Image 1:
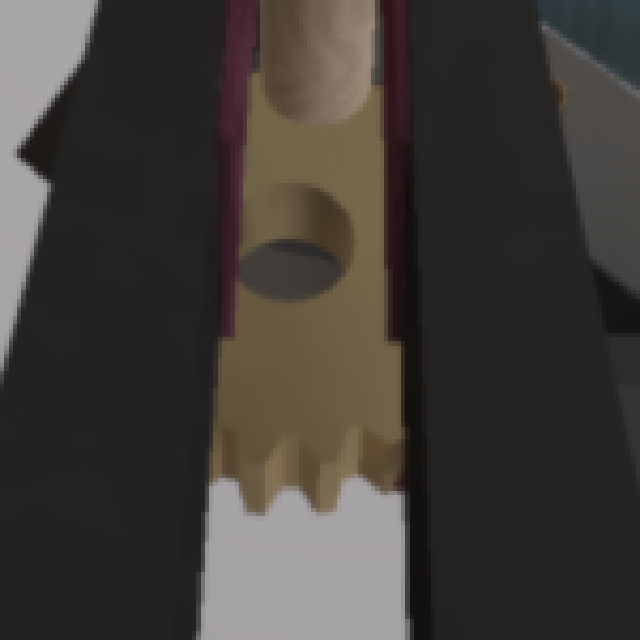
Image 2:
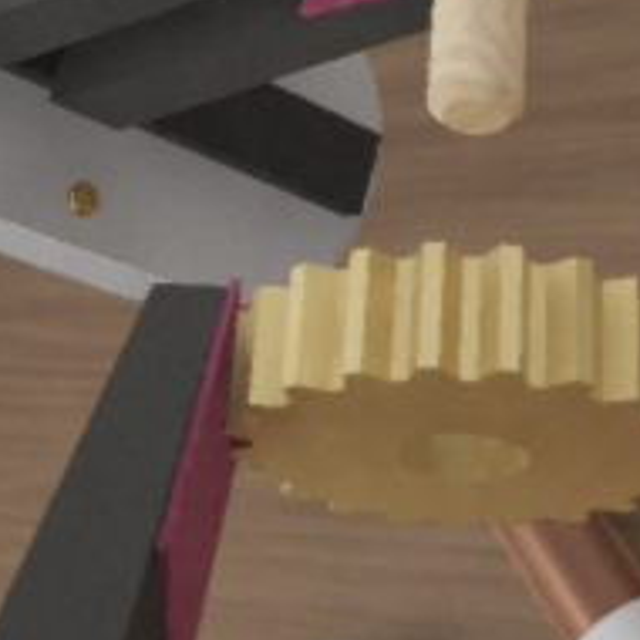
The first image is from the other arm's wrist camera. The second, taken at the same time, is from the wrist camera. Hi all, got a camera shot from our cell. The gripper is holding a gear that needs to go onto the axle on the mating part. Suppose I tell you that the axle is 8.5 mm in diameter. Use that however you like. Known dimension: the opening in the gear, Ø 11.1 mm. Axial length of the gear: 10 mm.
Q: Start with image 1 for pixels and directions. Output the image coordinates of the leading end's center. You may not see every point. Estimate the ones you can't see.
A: (289, 240)
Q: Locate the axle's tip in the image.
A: (316, 87)
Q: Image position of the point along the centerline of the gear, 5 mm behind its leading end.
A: (289, 269)
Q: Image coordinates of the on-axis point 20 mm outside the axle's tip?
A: (313, 217)
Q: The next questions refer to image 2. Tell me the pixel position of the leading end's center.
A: (467, 345)
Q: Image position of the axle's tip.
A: (475, 117)
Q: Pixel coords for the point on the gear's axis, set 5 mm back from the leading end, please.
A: (464, 401)
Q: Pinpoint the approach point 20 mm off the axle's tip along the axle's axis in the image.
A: (465, 325)
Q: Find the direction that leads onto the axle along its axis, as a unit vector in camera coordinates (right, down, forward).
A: [0.03, -0.89, 0.46]
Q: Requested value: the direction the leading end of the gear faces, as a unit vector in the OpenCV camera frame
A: [0.03, -0.89, 0.46]
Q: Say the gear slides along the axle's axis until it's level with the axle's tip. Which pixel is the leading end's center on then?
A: (476, 133)
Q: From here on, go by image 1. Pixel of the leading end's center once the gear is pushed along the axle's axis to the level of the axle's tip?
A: (290, 107)
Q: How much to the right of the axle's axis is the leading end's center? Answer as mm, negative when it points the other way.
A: -1.9
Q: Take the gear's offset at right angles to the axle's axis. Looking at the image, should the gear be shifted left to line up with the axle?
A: No
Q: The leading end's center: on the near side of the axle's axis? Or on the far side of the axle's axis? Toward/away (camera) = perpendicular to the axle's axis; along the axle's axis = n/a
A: Near side
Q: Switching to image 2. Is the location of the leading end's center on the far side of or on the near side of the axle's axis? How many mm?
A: Far side, 2.7 mm
